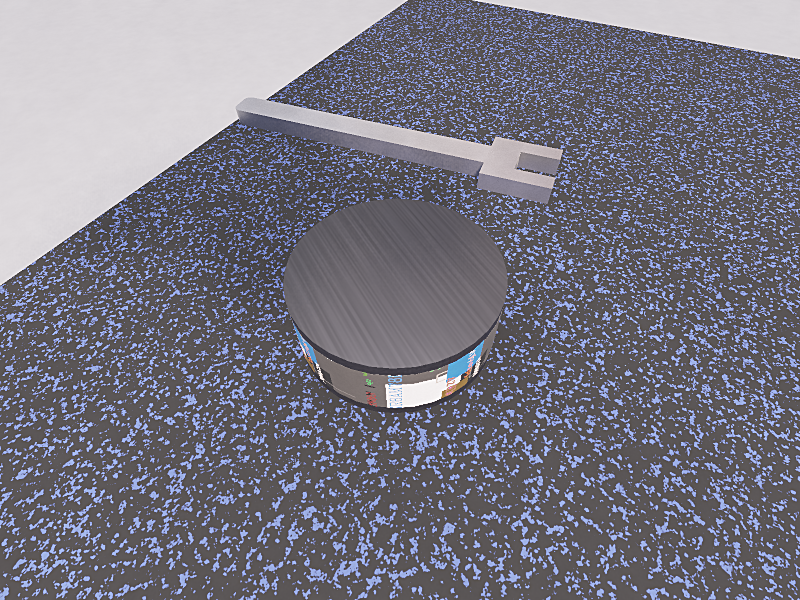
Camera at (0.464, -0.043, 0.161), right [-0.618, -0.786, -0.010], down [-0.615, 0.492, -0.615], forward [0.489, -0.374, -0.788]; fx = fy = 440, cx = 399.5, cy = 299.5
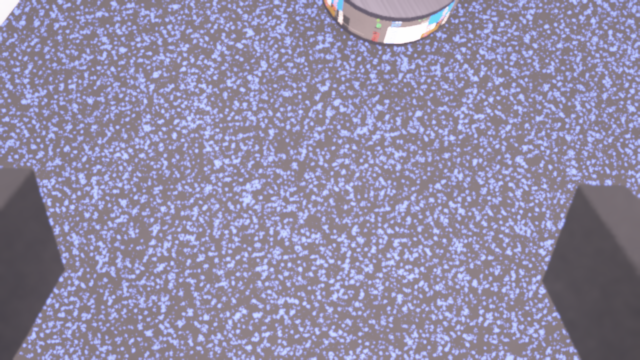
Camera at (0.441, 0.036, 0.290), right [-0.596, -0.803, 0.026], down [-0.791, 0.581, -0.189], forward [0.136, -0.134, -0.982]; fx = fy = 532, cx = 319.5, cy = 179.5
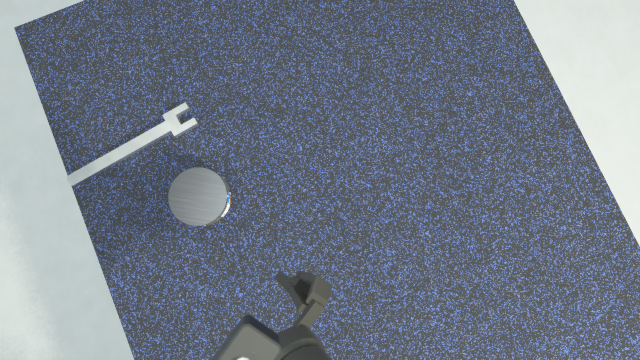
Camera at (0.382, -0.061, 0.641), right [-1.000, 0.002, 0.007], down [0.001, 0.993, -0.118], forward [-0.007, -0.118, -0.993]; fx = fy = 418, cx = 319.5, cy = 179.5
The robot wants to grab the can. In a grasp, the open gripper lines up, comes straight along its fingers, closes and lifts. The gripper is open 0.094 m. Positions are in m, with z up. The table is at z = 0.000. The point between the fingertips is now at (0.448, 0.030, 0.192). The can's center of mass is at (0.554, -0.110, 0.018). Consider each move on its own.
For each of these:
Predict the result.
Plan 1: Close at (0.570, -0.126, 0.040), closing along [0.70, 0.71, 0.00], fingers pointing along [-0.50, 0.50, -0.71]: It slips out of the fingers as they lift.
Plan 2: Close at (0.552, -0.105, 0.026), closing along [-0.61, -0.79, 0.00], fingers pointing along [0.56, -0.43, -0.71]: It's held firmly, and lifts cleanly.
